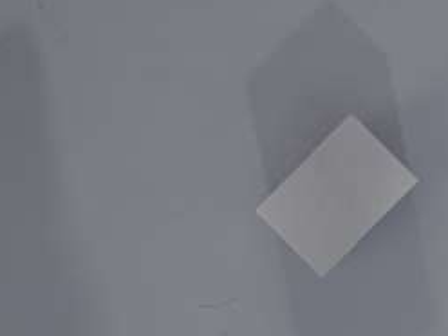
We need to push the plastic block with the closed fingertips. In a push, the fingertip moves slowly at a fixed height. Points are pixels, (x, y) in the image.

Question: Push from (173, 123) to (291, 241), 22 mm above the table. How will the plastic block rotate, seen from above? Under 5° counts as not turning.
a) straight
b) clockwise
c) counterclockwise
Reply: c
